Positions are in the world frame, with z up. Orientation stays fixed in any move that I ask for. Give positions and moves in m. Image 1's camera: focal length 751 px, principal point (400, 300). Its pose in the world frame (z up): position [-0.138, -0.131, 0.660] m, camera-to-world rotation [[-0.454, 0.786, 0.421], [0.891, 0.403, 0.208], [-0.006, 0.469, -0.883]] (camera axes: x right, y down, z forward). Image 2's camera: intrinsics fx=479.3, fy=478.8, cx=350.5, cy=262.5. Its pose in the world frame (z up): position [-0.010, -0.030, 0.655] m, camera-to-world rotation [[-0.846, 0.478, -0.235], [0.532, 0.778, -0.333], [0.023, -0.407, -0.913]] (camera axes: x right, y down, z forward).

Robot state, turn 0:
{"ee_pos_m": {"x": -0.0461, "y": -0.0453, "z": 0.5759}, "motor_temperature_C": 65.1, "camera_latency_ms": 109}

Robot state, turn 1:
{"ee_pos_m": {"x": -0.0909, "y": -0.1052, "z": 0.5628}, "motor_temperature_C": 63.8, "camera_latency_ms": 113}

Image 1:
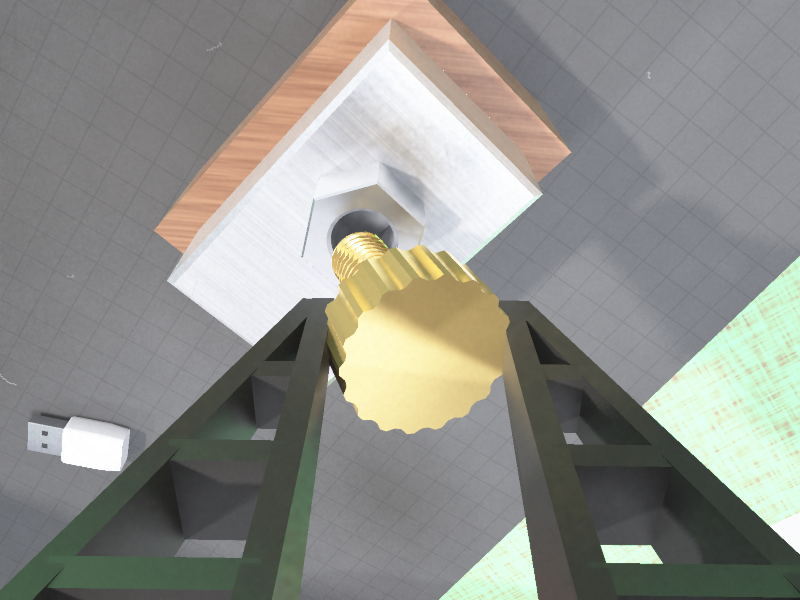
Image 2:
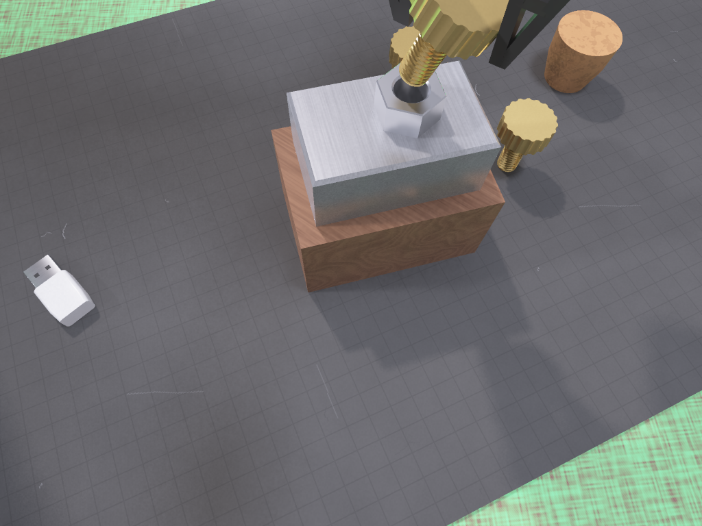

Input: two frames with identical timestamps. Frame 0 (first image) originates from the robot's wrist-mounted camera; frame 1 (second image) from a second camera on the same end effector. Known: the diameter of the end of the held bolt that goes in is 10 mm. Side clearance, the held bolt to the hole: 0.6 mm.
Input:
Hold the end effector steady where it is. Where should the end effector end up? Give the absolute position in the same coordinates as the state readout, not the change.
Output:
{"x": -0.0909, "y": -0.1052, "z": 0.5628}
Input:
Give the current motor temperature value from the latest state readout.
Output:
63.8 C
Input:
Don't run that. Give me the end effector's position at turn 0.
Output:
{"x": -0.0461, "y": -0.0453, "z": 0.5759}
